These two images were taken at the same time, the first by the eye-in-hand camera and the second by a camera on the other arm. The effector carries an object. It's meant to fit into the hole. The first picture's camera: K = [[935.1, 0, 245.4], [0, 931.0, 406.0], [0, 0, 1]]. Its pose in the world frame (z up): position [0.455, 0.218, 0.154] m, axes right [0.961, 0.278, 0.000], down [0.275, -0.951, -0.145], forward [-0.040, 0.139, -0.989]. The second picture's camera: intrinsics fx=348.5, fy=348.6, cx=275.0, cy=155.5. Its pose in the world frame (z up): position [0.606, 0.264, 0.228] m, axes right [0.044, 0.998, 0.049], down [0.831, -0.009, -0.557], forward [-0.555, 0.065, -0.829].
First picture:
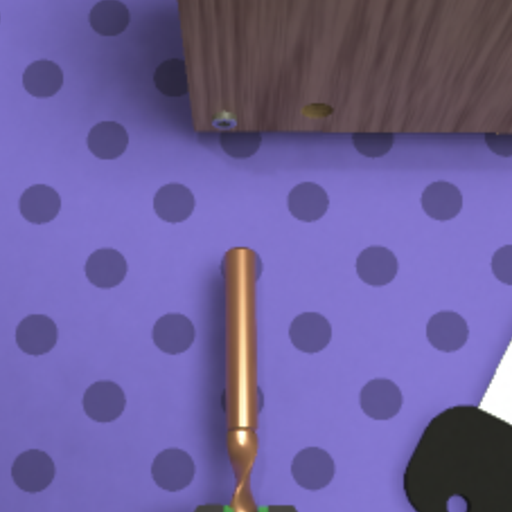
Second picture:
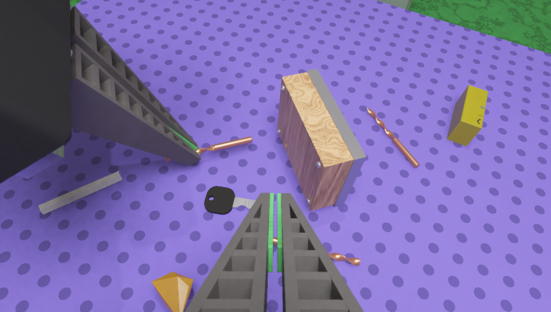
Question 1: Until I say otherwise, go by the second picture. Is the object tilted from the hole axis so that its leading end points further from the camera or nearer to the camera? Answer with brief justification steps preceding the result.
If it were straight, the object would be seen about 81° from end-on
It's seen about 79° from end-on
Its back end leans 81 - 79 = 2° nearer to the camera, so its leading end points further from the camera
So: Further

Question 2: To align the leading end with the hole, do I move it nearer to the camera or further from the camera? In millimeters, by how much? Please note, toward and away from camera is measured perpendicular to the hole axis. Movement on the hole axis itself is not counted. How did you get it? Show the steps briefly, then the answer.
The second picture: leading end at (251, 139), hole at (286, 144)
The first picture: leading end at (240, 251), hole at (317, 110)
Let g be the gap along the axis, d the offset away from the second picture's camera, and s the offset downward in the second picture
s ≈ -10.2 mm
In the second picture it looks 25.6 mm out along the axis: 0.97 g + 0.25 d = 25.6
In the first picture it looks -12.8 mm across the axis (right is positive): -0.63 d + 0.78 s = -12.8
Solving: g = 24.4 mm, d = 7.7 mm
So: Nearer, 7.7 mm

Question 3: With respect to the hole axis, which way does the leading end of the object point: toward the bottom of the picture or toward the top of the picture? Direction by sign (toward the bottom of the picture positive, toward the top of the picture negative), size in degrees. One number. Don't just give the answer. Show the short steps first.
Leading end at (251, 139)
50 mm back along its center line: (188, 153)
If it were straight, that would be at (188, 153)
The difference has a component of 0.1 px toward the top of the picture
At about 1.32 px/mm, that's 0.1 / 1.32 = 0.1 mm
Its back end leans asin(0.1 / 50) = 0° that way
So: 0
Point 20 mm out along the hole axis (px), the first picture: (317, 224)
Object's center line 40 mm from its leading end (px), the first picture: (242, 492)
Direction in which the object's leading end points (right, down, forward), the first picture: [-0.01, -0.98, 0.18]
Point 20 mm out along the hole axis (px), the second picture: (261, 150)
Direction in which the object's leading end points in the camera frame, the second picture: [0.94, -0.23, 0.25]
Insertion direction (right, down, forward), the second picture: [0.95, -0.23, 0.21]
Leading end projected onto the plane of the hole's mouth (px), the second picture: (280, 132)
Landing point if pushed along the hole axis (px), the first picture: (241, 111)
